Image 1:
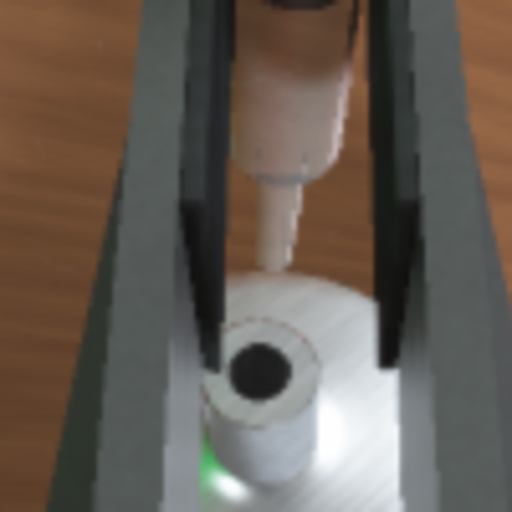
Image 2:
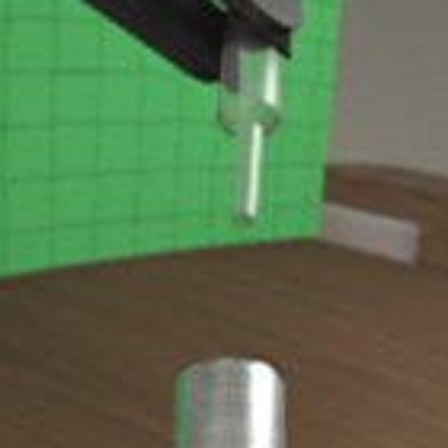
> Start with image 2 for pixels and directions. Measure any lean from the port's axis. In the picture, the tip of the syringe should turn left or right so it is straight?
right

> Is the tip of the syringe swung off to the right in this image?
No.

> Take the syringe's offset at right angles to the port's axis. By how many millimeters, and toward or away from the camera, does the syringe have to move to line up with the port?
1 mm away from the camera.

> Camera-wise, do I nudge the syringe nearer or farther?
farther

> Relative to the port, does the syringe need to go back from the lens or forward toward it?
Back from the lens, 1 mm.

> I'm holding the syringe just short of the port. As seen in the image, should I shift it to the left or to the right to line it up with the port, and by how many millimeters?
To the left, 2 mm

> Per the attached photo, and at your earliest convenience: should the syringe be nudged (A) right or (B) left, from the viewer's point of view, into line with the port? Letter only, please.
B

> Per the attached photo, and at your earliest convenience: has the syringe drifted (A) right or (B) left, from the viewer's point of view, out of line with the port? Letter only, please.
A

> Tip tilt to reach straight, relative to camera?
3.4° toward the camera.
